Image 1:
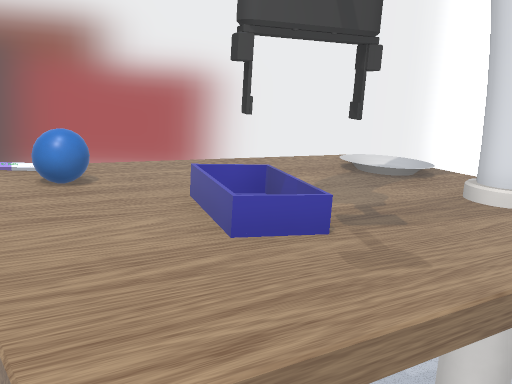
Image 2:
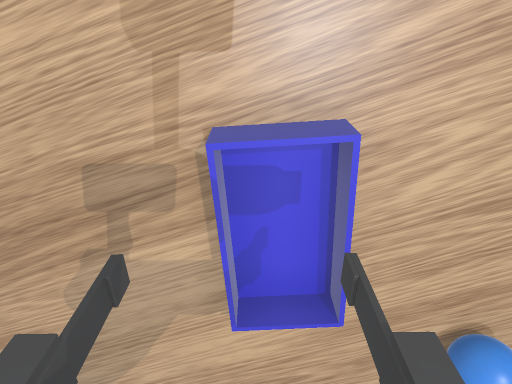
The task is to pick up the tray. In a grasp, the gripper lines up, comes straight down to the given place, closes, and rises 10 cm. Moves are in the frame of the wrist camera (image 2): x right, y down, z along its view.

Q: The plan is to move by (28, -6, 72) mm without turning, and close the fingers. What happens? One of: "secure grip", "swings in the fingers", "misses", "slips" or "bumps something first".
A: secure grip
